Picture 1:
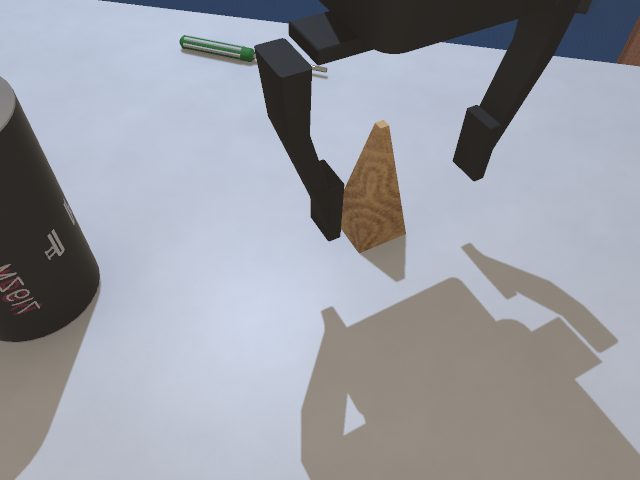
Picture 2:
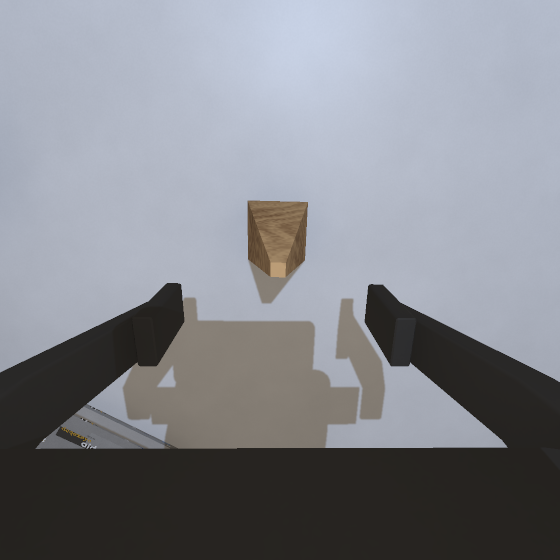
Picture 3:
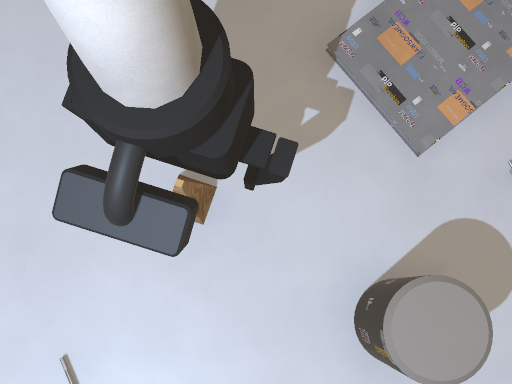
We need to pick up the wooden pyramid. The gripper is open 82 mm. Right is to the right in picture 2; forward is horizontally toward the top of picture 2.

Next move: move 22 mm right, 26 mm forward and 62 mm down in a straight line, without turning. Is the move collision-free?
No
